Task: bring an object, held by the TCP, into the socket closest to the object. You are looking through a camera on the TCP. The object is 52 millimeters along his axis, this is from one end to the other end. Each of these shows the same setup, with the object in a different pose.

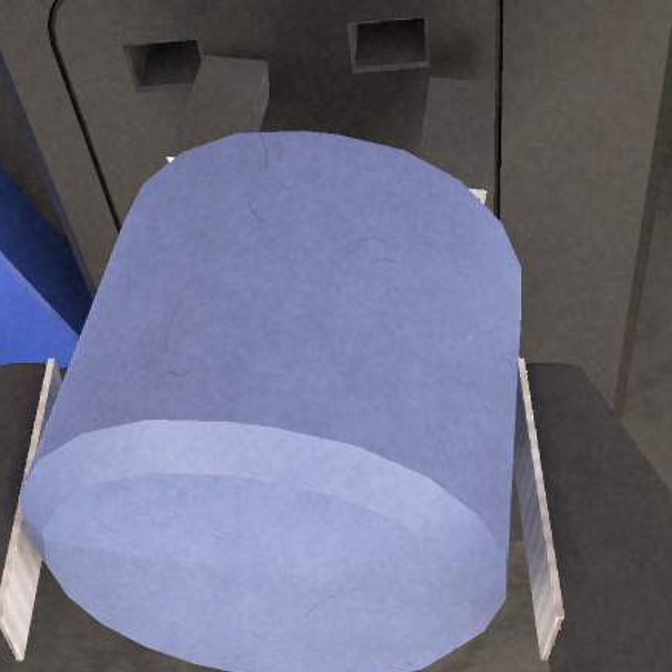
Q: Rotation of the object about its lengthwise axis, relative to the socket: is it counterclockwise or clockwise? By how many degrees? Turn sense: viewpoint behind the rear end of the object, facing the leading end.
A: 8 degrees clockwise
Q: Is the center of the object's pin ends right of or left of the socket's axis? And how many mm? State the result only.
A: 5.9 mm right
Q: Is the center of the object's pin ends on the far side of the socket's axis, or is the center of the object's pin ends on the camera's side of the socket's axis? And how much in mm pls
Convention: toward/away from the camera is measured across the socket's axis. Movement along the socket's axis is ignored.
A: 1.6 mm to the far side

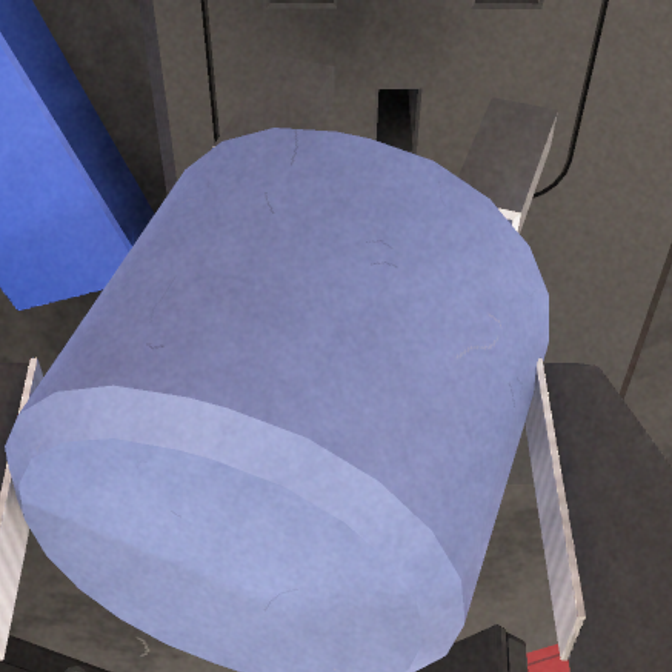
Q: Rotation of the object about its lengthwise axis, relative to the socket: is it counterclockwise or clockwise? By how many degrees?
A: 0 degrees
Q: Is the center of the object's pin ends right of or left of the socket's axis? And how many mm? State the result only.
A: 0.2 mm left
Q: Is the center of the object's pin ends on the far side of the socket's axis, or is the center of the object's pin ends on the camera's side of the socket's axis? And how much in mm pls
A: 2.3 mm to the far side

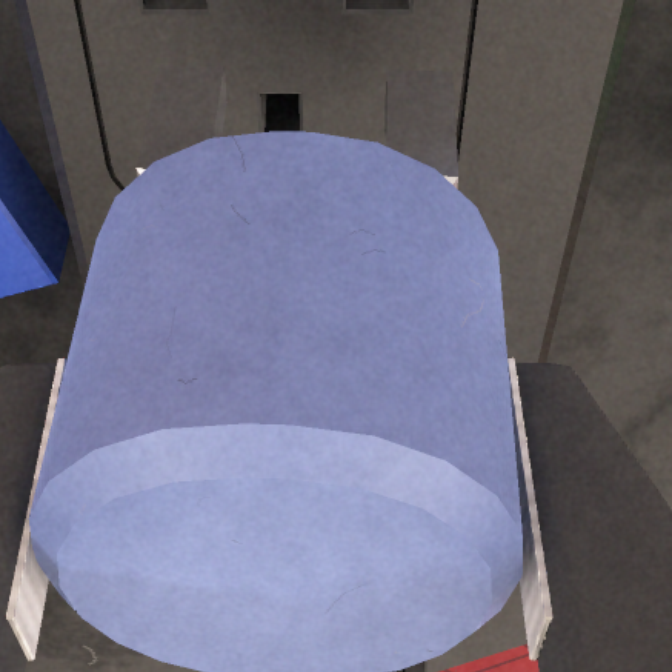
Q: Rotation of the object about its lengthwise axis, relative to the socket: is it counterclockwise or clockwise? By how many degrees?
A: 0 degrees
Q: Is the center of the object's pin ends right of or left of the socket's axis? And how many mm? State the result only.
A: 3.4 mm right
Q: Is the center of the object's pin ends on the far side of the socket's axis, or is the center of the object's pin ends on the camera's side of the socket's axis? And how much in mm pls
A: 0.6 mm to the far side
